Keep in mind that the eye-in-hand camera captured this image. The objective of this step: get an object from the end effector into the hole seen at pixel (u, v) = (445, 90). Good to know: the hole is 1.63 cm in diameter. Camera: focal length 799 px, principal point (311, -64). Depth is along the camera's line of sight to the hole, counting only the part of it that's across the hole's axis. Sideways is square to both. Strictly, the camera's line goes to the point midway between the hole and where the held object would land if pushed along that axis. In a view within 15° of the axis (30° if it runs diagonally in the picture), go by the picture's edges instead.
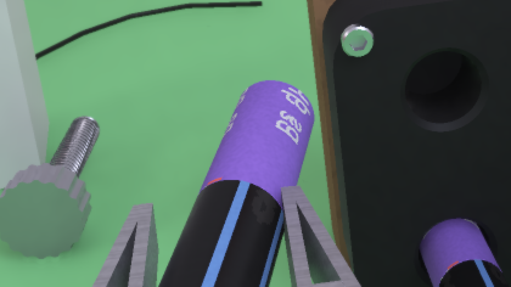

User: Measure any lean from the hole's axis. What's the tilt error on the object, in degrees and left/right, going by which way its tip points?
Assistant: 18.0° right

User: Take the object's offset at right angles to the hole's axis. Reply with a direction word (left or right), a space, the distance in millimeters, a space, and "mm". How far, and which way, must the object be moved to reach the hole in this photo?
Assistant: right 32.1 mm

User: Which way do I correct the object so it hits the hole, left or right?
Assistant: right

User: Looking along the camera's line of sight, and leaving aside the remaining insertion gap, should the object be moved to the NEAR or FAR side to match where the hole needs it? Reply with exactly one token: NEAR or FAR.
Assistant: FAR

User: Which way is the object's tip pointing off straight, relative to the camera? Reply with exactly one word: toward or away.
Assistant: toward

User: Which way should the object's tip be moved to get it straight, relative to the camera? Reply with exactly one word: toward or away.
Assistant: away
